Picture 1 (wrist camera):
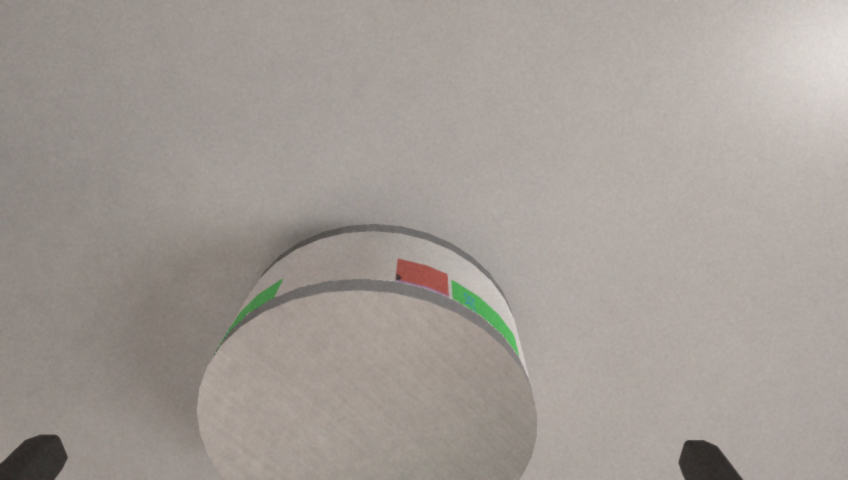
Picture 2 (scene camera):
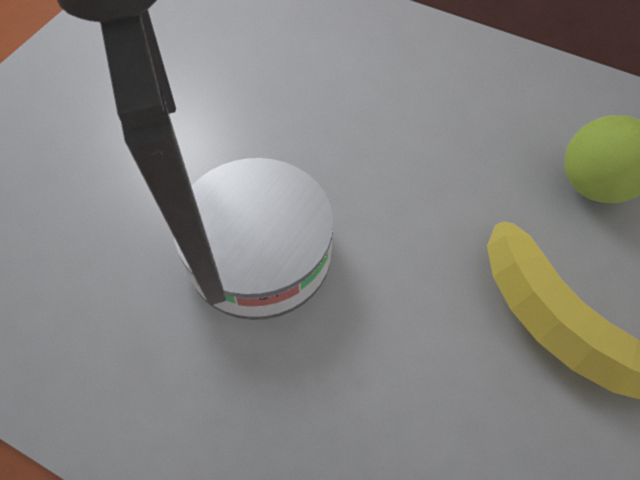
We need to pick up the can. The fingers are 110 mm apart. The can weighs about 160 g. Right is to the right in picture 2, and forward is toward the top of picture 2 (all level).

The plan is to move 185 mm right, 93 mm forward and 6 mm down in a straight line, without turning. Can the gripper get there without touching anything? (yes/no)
yes
